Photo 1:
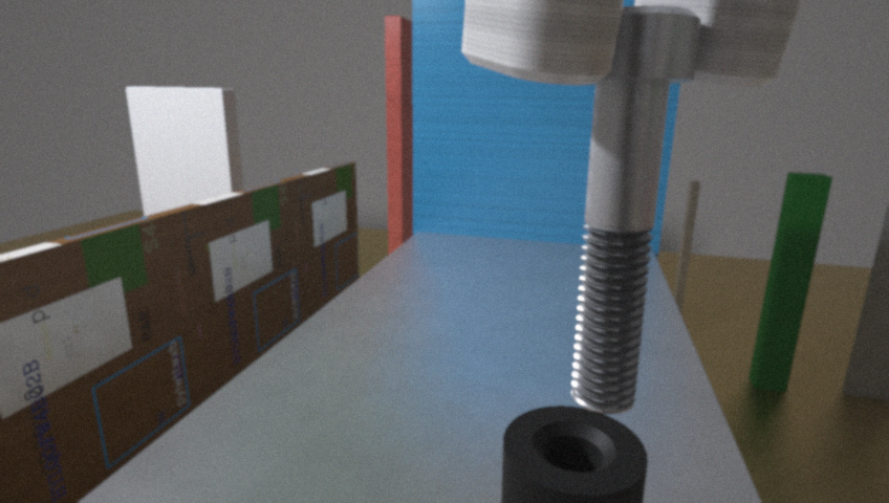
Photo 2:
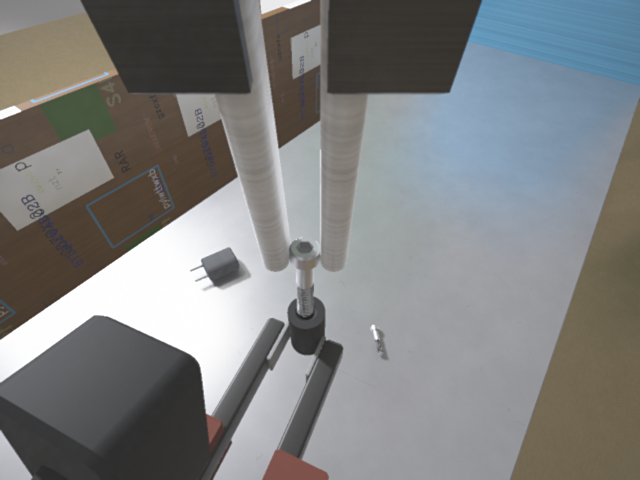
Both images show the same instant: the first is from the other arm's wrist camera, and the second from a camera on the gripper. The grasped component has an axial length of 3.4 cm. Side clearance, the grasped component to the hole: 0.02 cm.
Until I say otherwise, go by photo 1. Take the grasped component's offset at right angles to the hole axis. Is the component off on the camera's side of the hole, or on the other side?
the camera's side
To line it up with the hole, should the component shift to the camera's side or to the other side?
the other side
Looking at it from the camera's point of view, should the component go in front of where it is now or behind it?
behind
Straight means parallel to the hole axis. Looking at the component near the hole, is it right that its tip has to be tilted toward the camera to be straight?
No
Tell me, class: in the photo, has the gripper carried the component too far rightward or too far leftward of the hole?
It has carried it too far rightward.
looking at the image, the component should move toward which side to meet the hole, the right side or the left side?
the left side
